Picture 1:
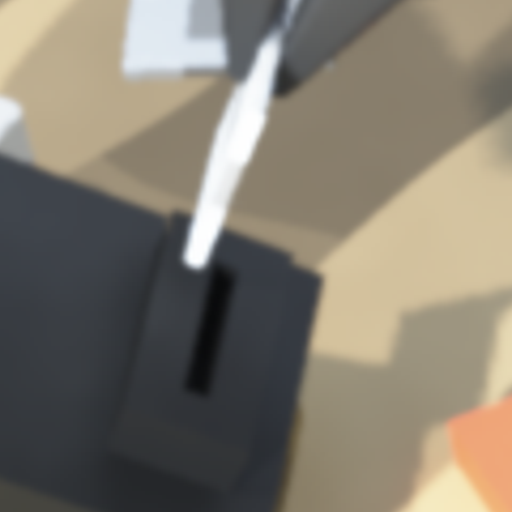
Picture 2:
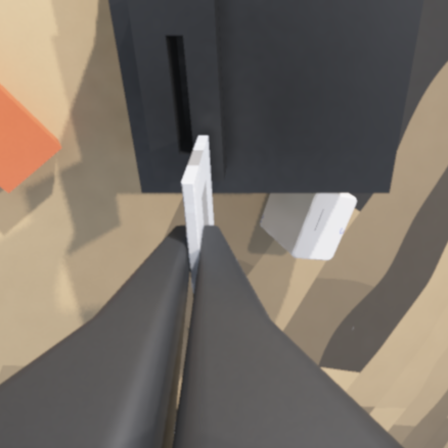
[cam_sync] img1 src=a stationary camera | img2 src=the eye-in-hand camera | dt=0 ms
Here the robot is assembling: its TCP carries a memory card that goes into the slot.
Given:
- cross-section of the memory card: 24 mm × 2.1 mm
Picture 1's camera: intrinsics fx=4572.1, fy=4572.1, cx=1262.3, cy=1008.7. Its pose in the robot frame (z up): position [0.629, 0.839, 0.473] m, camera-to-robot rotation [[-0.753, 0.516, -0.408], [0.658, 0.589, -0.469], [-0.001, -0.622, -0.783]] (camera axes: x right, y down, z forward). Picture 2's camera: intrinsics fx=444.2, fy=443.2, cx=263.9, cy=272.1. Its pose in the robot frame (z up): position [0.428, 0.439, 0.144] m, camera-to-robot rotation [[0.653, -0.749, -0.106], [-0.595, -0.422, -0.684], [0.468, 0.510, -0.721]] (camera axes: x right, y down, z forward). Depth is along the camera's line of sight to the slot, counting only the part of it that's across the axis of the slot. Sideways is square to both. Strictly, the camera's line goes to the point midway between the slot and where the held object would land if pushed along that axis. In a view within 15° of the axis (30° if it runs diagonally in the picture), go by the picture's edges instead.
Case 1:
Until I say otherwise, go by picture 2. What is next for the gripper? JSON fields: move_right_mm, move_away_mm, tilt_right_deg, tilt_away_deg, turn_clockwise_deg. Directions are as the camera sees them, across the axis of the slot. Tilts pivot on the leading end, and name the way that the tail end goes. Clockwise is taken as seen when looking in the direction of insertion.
{"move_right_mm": -12.4, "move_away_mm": -15.3, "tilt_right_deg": 0, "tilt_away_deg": 5, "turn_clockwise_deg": 0}
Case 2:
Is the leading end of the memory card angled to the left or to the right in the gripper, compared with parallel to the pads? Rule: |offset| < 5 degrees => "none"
none
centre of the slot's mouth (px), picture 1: (211,328)
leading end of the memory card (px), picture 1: (209,200)
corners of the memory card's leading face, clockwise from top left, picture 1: (218,135), (232,140), (200,267), (185,261)
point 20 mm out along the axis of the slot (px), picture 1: (257,231)
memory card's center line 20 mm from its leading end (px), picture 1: (247,108)
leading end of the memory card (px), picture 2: (206,185)
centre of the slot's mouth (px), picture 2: (180,99)
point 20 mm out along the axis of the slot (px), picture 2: (164,126)
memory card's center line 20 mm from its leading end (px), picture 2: (199,219)
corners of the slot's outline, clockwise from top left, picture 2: (165,35), (183,35), (194,154), (178,154)
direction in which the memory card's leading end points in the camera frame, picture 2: [-0.04, -0.51, 0.86]
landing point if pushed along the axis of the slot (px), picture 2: (208,179)
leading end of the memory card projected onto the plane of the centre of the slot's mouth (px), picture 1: (200,220)
